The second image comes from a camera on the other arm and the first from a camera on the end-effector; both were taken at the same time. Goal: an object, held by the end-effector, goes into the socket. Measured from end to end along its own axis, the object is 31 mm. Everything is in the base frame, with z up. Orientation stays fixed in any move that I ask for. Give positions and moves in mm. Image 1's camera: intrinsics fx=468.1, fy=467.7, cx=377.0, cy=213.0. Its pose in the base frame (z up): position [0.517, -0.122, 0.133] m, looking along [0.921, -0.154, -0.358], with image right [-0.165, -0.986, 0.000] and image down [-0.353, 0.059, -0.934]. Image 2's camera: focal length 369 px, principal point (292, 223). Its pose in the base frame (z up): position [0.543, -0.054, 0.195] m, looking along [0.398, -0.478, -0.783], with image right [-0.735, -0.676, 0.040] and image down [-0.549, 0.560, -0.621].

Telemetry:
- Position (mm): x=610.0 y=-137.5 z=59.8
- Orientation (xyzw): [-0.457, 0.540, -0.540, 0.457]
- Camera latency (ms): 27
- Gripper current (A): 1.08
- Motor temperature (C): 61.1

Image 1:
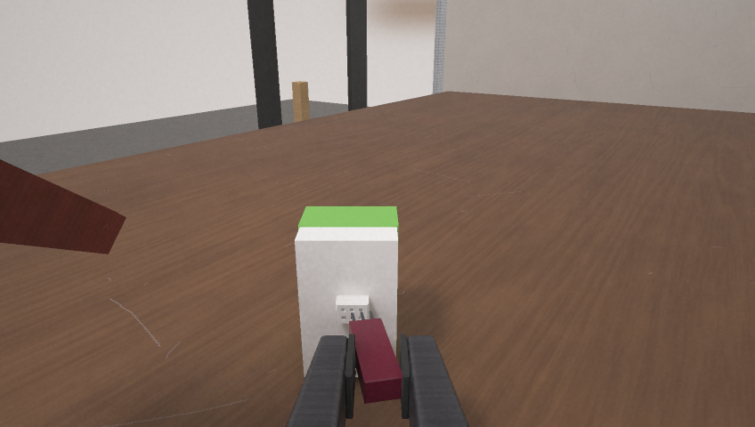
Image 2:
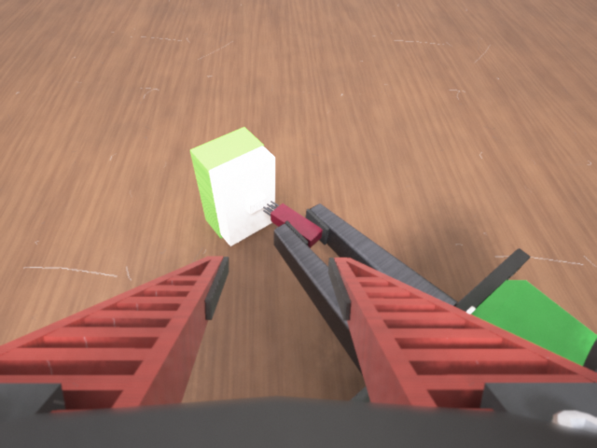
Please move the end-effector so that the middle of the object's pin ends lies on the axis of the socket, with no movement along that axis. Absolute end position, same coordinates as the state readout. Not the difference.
x=610.5 y=-134.8 z=58.4
